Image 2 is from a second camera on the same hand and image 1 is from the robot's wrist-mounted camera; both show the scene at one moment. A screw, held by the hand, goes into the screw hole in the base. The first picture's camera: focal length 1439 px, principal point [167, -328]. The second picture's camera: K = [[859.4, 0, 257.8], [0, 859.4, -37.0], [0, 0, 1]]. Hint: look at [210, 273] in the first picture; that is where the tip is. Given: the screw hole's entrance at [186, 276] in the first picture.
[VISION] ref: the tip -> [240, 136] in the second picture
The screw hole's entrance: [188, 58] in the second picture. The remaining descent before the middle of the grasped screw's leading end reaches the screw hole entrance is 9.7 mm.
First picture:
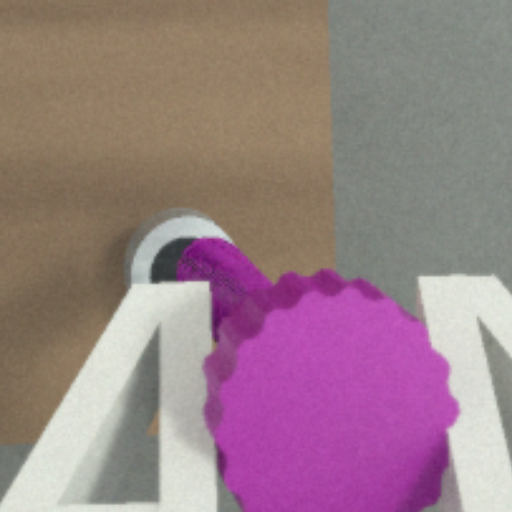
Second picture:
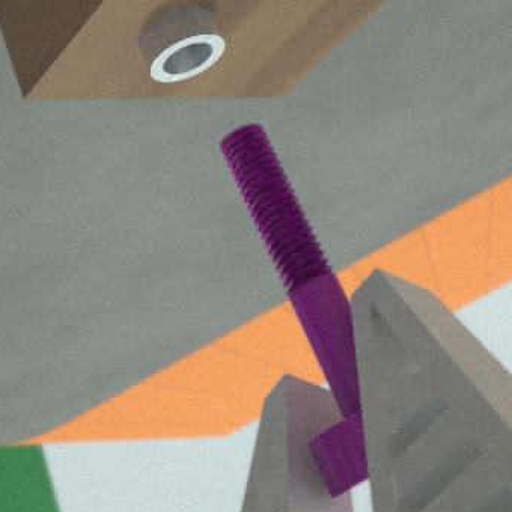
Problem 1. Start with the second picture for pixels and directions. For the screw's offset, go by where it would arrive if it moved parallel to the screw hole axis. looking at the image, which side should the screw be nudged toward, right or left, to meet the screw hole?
left
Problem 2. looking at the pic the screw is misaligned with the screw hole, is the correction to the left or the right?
to the left
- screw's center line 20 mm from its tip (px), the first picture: [280, 354]
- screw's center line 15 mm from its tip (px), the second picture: [306, 274]
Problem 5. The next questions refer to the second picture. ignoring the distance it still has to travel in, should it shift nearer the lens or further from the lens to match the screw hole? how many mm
nearer the lens, 1.6 mm
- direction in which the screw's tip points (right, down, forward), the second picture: [-0.42, -0.75, 0.51]
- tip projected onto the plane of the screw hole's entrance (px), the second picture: [204, 58]
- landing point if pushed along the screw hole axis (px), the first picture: [184, 244]
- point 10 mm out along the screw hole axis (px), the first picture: [213, 309]
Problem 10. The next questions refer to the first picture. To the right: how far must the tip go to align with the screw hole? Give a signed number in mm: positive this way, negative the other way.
0.1
